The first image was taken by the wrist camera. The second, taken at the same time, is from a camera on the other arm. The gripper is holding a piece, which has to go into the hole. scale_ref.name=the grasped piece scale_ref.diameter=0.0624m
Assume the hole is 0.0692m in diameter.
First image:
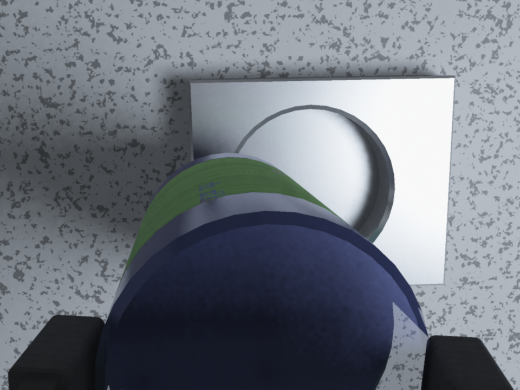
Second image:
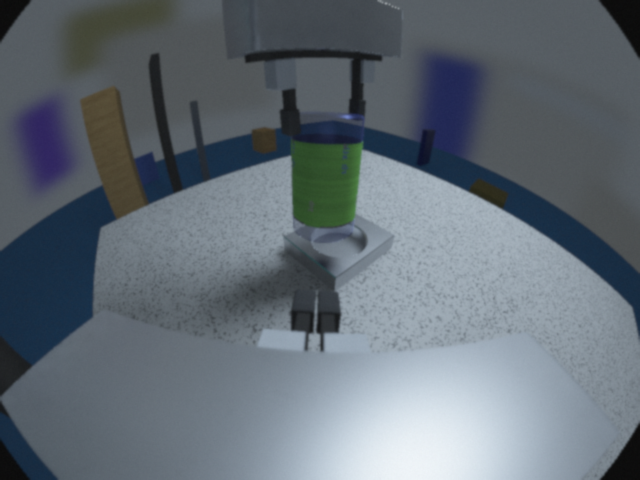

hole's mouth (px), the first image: [310, 191]
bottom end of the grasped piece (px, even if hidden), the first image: [228, 237]
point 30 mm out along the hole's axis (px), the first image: [321, 207]
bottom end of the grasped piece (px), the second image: [323, 227]
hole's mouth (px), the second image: [338, 237]
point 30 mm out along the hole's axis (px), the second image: [340, 216]
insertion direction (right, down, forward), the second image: [-0.01, 0.78, 0.63]
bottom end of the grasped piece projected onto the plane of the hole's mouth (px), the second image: [322, 253]
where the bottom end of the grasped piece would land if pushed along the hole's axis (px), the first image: [228, 212]
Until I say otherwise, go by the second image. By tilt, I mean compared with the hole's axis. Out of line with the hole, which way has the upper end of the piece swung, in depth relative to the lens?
Away from the lens
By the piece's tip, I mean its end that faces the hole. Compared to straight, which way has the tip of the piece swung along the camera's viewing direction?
Toward the camera
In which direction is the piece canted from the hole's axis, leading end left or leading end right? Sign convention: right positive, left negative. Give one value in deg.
0
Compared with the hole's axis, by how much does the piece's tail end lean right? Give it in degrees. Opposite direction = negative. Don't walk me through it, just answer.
0
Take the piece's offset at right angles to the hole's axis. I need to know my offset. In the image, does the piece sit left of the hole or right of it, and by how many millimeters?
Left of it, 18 mm
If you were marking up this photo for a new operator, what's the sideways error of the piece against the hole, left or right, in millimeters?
Left, 18 mm
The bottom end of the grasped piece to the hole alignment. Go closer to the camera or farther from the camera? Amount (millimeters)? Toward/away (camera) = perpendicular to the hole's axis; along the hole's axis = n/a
32 mm farther
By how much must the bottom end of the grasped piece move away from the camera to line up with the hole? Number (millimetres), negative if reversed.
32
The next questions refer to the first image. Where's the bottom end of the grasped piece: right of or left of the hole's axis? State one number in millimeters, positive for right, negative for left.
-35
